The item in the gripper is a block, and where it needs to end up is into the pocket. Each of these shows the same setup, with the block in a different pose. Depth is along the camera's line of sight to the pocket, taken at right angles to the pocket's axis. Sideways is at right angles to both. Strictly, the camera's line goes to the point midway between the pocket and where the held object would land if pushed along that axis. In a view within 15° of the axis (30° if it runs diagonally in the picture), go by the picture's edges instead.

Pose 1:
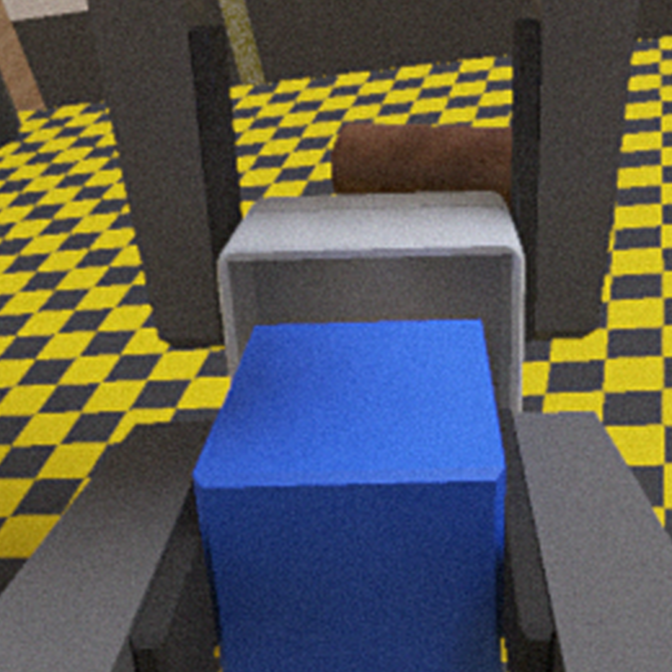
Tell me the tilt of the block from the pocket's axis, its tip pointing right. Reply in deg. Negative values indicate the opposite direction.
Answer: 0
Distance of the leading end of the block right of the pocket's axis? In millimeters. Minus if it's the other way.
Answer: 0.0
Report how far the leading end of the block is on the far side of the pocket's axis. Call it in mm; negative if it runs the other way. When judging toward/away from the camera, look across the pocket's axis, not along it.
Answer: 0.0
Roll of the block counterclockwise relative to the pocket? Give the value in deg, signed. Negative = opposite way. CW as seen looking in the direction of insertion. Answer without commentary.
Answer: 0
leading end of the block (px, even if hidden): (373, 422)
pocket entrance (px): (376, 389)
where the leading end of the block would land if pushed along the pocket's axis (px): (376, 389)

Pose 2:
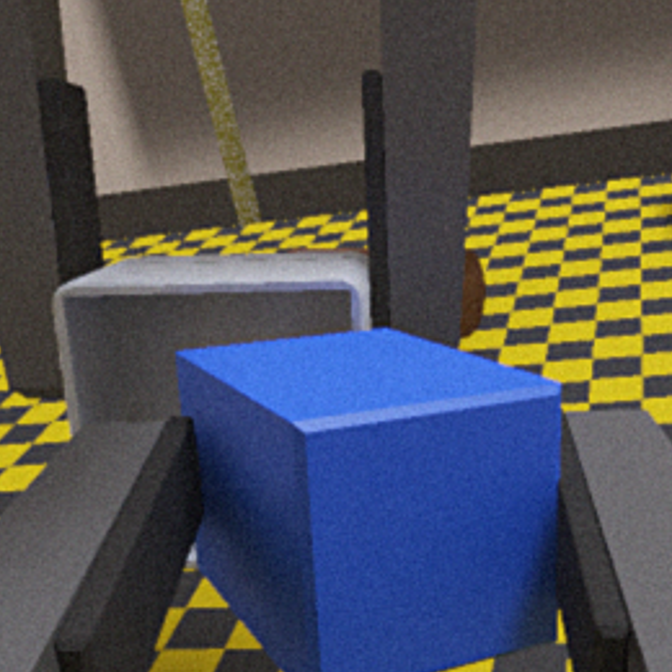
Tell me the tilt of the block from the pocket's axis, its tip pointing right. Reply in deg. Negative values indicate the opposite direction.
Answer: -22
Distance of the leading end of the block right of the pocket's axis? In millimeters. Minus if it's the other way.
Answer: 7.0
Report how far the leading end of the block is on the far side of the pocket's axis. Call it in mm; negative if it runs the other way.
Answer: -4.1
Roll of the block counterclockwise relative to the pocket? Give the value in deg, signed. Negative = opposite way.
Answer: 0
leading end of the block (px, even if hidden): (290, 445)
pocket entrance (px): (219, 431)
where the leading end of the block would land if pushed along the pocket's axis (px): (296, 430)

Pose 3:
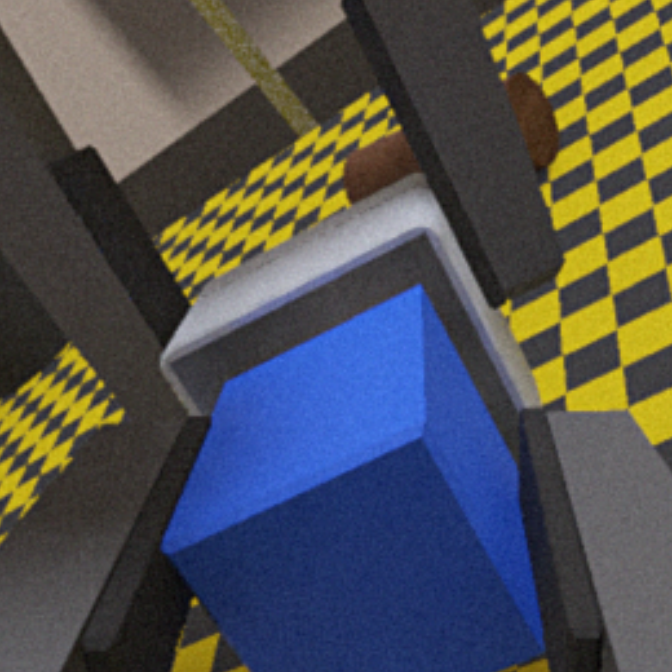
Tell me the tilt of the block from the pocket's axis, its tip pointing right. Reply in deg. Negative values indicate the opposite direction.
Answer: 0
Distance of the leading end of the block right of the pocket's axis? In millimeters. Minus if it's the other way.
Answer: 1.0
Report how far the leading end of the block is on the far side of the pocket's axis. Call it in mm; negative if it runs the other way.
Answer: -1.0
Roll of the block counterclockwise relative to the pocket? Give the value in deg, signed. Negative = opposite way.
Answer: 0
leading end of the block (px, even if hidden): (374, 422)
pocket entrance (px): (364, 420)
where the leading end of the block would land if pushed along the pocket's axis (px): (375, 413)

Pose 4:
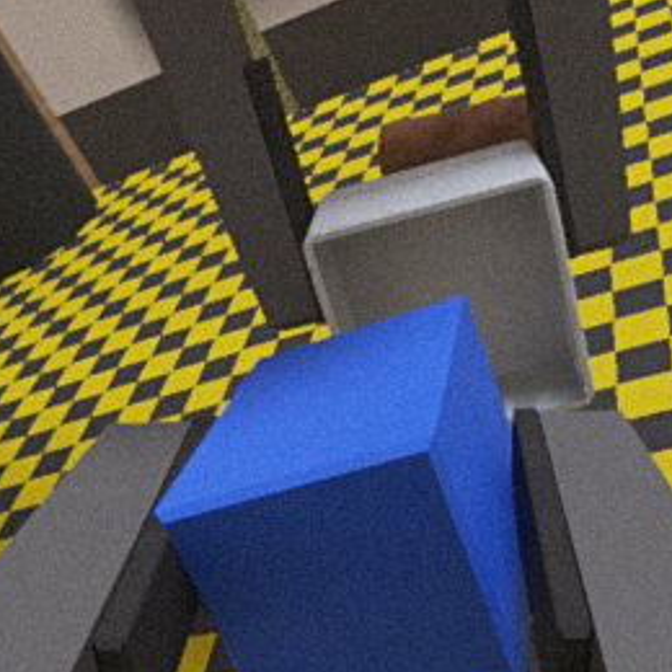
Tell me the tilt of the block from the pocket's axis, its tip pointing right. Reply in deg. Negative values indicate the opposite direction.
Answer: 6
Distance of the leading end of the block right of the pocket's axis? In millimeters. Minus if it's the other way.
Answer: -6.6
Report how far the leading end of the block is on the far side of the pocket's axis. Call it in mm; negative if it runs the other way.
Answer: -0.7
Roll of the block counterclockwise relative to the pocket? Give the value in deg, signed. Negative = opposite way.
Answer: 5
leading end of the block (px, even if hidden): (398, 422)
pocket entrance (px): (454, 324)
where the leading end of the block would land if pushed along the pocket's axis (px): (402, 320)

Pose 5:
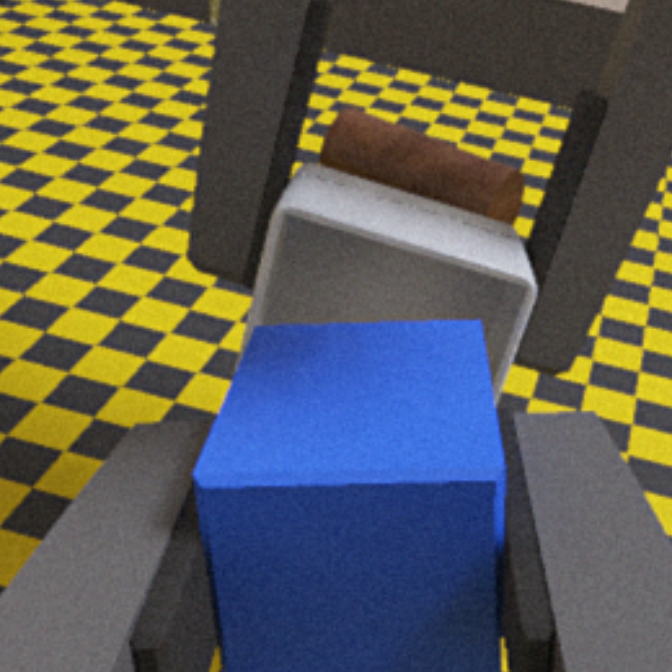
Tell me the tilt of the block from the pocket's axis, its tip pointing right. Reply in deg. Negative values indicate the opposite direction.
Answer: 0
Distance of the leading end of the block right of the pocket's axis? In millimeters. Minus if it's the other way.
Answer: 0.6
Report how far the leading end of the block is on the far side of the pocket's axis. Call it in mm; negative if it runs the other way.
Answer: -2.1
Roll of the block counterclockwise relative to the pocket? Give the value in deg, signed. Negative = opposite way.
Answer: 19
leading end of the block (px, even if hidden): (373, 422)
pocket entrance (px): (373, 365)
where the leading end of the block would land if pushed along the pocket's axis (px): (380, 348)

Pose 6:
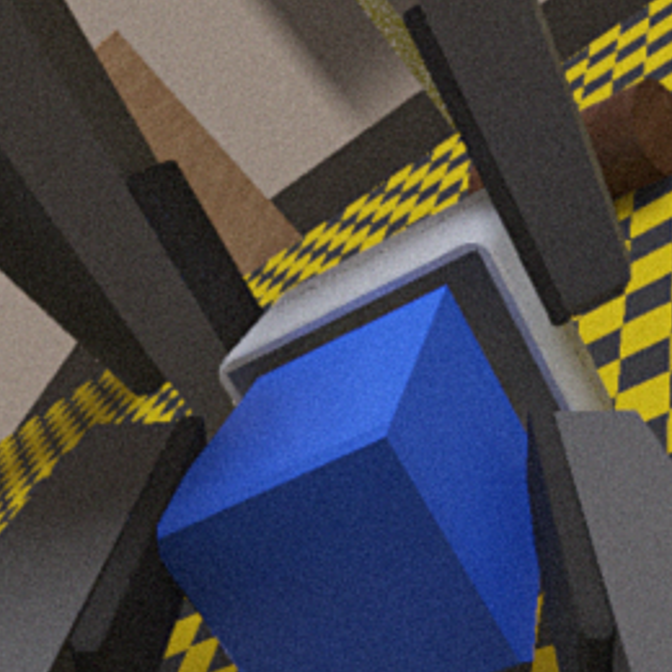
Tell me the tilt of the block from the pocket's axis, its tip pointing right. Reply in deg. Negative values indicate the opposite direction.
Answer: 0
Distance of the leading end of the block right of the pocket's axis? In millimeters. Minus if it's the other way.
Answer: -1.7
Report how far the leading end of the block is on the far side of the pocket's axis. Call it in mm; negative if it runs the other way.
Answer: -1.5
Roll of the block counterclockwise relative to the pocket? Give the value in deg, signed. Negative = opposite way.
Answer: 0
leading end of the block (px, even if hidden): (404, 423)
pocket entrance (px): (416, 436)
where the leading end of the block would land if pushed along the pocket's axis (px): (405, 418)

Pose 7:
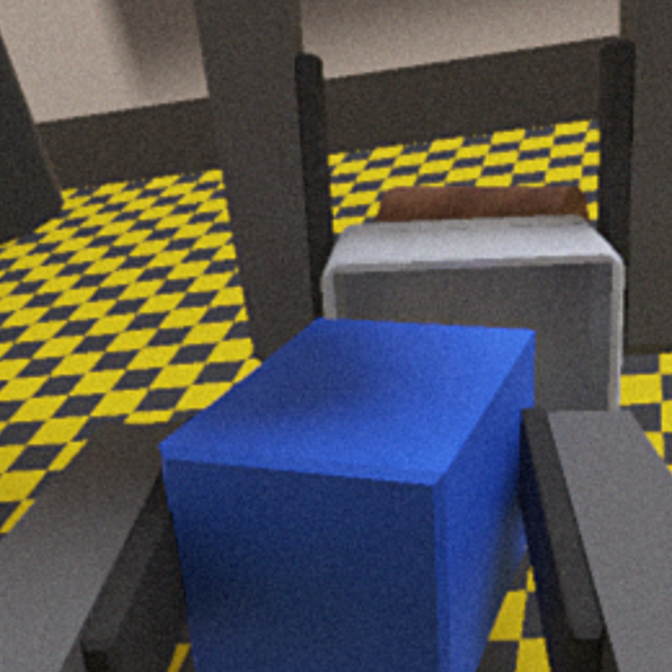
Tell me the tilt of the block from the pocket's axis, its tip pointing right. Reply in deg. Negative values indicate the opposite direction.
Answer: 17
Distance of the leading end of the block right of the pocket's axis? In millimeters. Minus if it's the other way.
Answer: -5.1
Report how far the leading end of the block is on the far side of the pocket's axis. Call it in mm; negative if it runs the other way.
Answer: -1.0
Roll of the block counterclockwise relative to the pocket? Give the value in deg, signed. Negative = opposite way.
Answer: -1
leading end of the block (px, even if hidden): (429, 425)
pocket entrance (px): (475, 400)
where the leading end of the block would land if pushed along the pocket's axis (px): (428, 395)

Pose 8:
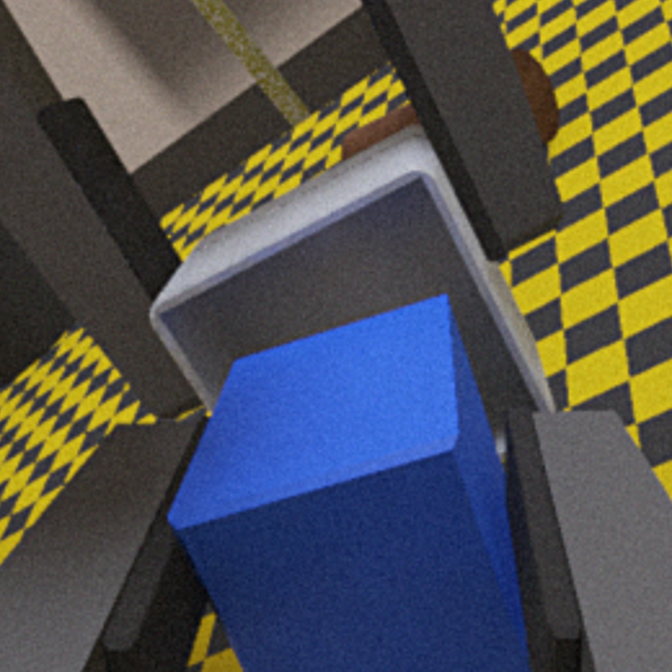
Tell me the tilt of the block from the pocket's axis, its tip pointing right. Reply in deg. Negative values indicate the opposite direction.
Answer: 0
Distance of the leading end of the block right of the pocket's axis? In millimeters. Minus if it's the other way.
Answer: 2.2
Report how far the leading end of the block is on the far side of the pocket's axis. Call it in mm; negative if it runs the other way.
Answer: 4.0
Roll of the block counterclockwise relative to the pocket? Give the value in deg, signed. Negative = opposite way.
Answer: -9
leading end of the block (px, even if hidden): (376, 422)
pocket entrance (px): (359, 374)
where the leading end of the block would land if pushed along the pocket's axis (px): (377, 413)
